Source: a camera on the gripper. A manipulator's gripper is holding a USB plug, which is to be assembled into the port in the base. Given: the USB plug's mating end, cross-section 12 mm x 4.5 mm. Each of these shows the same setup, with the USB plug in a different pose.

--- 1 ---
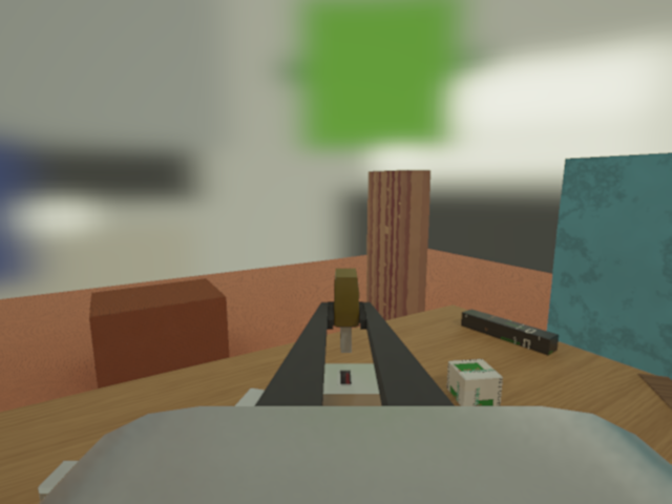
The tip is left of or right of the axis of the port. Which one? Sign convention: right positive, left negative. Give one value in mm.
0

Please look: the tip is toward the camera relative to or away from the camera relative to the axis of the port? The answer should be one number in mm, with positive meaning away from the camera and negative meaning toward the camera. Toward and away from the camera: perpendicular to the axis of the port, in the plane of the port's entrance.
0

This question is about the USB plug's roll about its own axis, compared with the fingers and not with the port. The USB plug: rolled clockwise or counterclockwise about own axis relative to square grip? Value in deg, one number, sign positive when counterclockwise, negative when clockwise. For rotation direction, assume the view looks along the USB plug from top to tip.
0

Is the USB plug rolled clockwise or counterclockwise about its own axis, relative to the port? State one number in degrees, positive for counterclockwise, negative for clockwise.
0

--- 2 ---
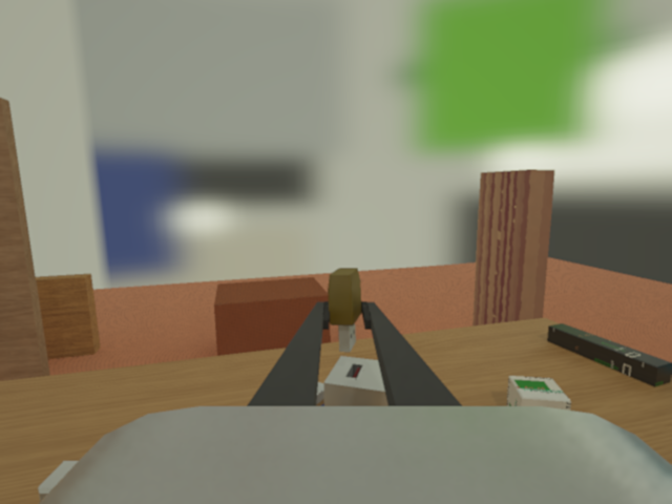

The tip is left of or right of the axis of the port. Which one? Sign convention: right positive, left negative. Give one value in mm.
-3

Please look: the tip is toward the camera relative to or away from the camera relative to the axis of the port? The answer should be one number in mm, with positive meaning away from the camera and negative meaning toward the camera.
1

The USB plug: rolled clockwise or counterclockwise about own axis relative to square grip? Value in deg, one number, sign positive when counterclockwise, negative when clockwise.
-15

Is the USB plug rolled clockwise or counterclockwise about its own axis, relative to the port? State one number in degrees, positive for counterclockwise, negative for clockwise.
2

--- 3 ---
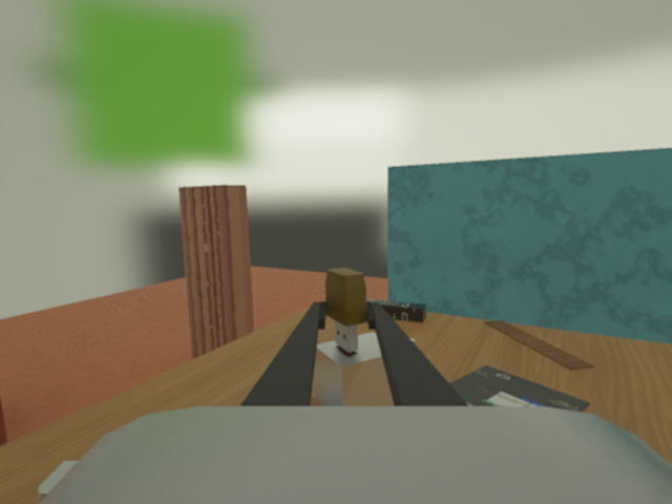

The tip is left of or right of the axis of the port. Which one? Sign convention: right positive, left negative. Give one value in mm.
0

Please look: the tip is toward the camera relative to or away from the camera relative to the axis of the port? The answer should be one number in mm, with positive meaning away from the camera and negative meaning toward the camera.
0

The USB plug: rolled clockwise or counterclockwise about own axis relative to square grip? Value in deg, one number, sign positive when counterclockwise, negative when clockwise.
29

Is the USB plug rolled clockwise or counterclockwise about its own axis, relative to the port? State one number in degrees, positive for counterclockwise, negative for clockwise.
0

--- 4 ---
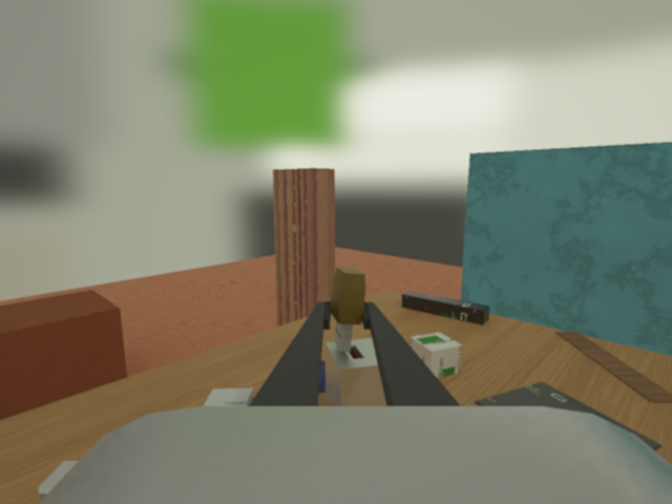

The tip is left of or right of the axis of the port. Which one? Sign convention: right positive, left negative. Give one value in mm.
-5

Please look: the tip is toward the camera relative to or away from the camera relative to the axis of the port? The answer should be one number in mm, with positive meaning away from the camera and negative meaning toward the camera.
2

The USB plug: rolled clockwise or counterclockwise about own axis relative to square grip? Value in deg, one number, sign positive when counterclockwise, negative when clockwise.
12

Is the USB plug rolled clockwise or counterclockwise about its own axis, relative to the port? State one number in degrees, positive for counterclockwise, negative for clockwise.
-3

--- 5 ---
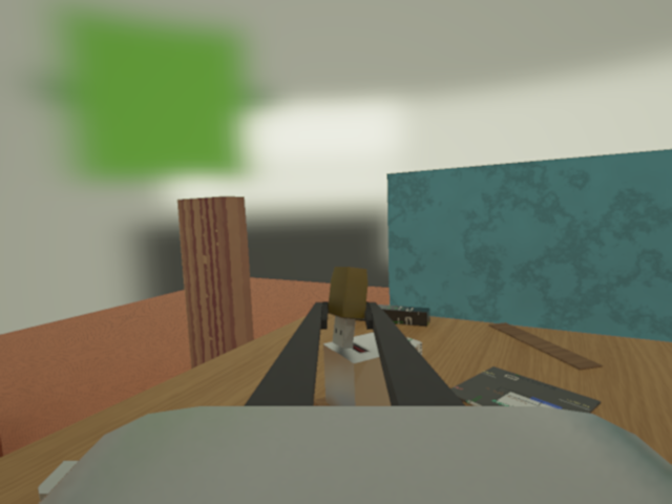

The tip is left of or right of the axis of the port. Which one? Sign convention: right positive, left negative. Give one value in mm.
-6

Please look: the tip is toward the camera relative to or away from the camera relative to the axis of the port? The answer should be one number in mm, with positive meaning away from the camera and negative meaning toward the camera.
-2

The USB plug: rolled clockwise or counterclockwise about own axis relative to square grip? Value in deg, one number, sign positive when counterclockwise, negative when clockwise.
21

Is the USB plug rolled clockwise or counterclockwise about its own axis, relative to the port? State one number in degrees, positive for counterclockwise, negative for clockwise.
-8

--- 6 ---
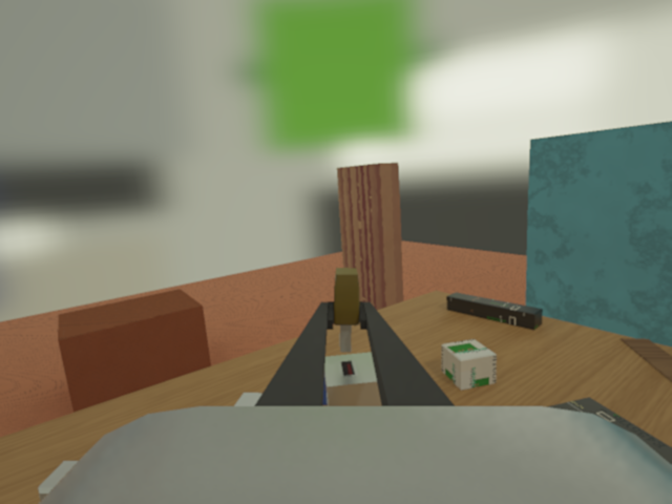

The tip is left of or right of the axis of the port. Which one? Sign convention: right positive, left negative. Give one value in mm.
0

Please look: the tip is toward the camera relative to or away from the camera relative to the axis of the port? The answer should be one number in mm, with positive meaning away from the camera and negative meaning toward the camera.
3

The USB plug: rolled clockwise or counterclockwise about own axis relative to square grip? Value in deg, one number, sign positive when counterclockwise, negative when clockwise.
0

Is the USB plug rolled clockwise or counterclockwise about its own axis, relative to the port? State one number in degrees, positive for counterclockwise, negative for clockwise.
-5

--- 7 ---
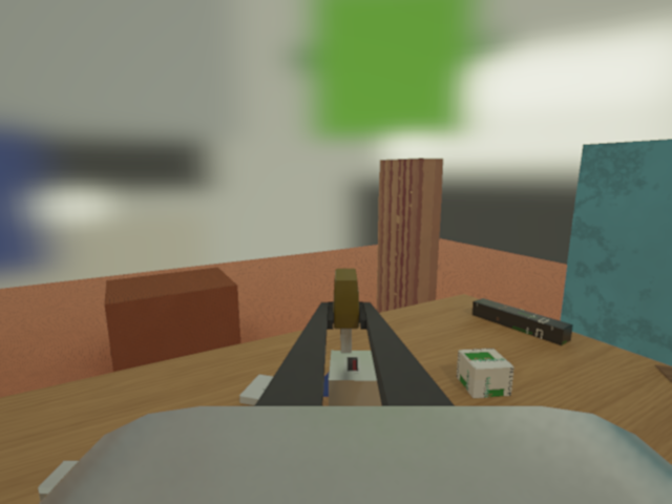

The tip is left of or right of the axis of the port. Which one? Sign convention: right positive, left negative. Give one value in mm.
-3

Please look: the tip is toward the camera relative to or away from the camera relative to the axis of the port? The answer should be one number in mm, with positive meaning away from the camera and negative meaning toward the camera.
2

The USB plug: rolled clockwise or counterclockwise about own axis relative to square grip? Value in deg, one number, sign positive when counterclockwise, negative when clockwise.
0

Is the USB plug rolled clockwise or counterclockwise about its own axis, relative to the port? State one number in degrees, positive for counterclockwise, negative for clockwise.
2

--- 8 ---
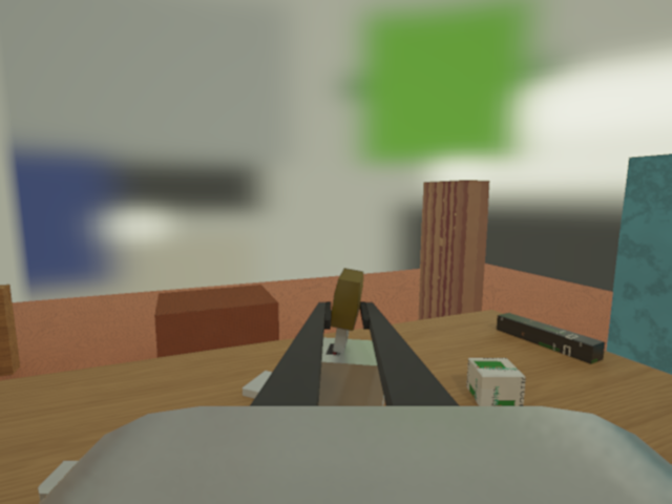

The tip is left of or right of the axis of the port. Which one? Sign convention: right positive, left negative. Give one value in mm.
3

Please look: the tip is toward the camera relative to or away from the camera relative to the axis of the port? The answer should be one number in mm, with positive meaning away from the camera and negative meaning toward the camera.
1

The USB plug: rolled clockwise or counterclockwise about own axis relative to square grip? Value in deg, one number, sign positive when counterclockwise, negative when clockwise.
-10

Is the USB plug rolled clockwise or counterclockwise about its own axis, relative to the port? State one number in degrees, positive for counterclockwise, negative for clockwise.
-1
